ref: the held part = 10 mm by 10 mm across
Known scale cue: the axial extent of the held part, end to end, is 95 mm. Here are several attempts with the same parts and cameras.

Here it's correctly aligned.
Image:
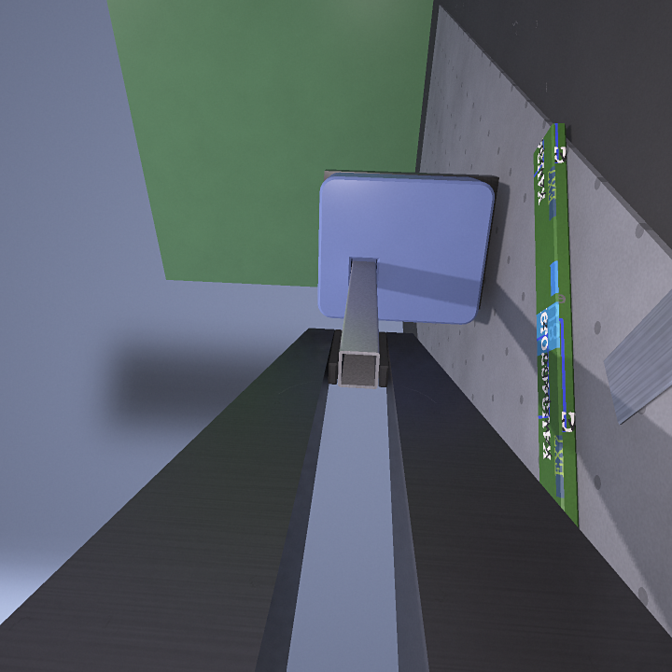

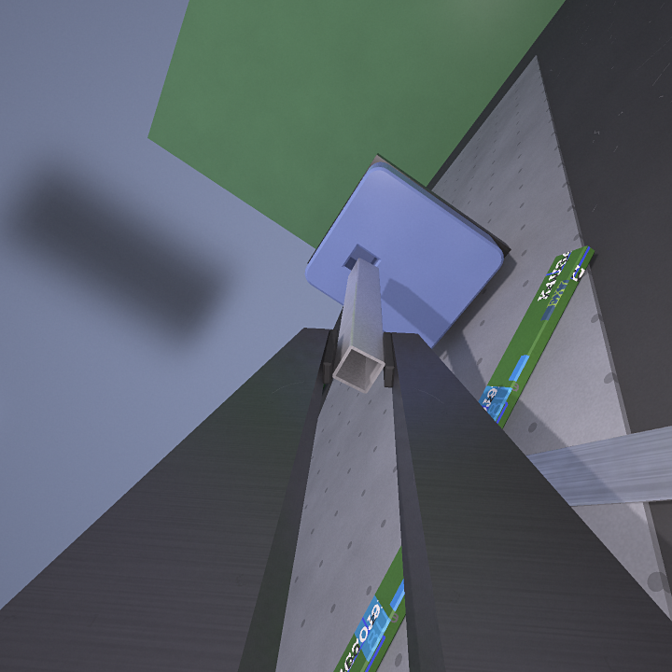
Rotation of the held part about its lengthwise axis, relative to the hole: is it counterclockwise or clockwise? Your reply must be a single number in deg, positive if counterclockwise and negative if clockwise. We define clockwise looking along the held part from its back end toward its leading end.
5

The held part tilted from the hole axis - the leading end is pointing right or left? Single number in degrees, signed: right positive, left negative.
-2

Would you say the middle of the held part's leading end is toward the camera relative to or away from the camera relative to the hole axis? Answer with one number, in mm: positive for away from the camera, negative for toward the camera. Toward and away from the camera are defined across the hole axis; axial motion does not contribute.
1

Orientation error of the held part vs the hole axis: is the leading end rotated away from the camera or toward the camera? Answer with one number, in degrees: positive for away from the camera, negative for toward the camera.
3

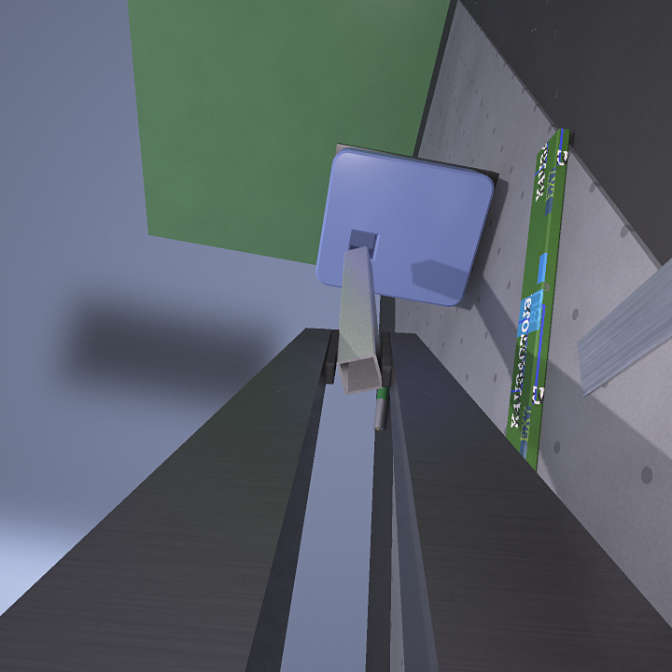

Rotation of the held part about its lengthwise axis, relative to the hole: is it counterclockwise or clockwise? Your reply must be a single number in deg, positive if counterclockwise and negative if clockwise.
24

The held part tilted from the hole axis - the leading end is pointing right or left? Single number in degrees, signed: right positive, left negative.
-1

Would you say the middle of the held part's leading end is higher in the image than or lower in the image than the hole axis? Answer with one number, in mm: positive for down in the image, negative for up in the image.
2

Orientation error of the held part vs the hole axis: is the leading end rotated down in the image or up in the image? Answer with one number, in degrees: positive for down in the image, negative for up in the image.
-3

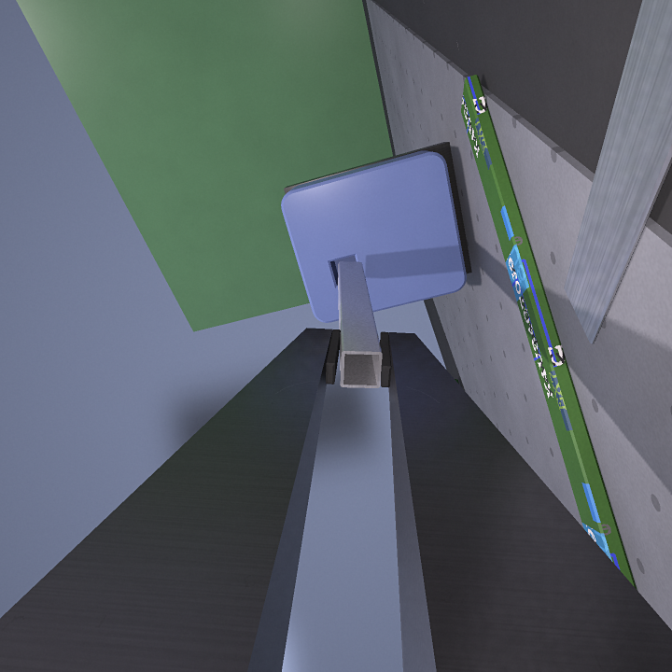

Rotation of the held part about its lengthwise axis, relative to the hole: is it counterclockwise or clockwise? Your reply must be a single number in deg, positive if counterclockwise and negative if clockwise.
-17

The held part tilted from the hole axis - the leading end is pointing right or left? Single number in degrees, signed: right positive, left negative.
-2

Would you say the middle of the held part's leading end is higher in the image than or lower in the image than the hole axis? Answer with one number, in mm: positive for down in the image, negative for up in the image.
-1

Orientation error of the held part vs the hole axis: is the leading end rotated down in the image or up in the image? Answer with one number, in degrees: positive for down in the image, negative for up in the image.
0

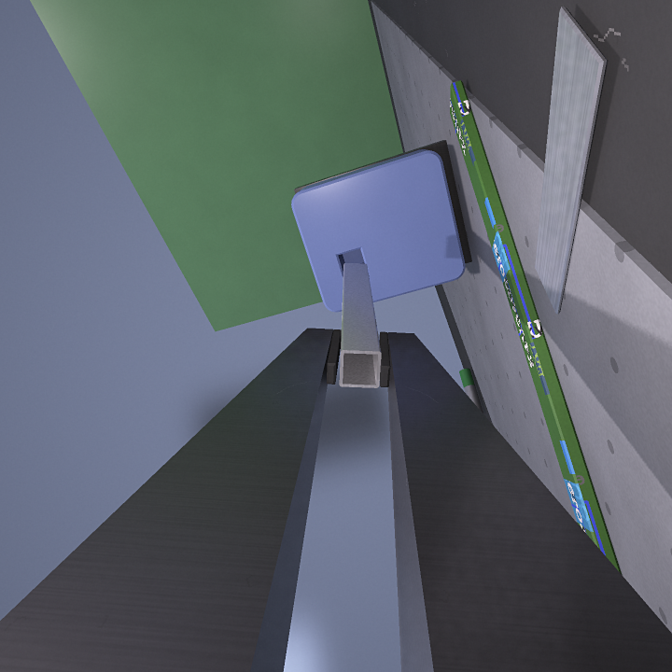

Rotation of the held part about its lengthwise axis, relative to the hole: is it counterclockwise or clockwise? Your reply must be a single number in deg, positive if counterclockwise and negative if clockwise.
-19

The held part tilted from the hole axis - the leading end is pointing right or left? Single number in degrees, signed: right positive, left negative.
-2

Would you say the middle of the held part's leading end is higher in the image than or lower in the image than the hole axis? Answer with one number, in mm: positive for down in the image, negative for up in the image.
-1

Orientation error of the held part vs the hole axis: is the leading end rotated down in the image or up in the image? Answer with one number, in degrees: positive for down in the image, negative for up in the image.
1
